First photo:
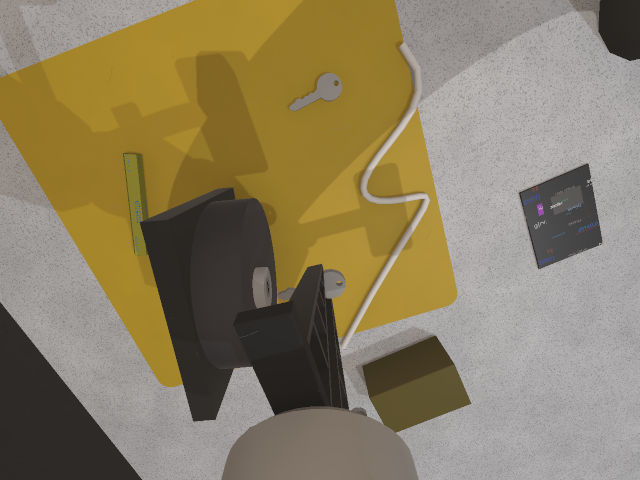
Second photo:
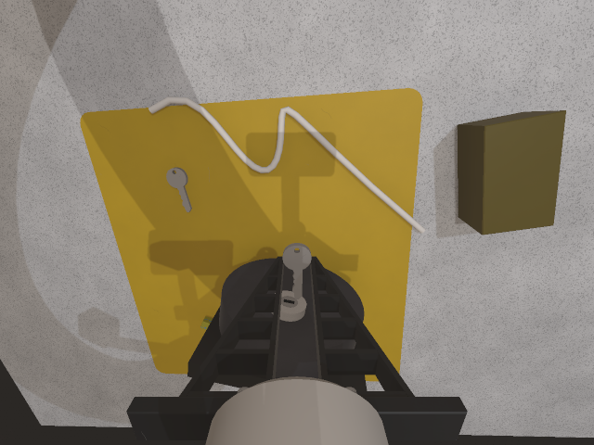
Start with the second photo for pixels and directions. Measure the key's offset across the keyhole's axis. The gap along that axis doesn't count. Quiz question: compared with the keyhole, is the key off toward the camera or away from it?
Toward it
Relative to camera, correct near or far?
Far
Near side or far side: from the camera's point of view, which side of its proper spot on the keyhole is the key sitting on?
Near side
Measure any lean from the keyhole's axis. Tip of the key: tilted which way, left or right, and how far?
10° to the right
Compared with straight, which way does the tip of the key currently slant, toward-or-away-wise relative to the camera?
Away from the camera
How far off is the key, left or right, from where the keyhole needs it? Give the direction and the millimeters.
5.3 mm right
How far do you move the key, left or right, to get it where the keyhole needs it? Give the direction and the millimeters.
5.3 mm left
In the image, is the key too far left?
No
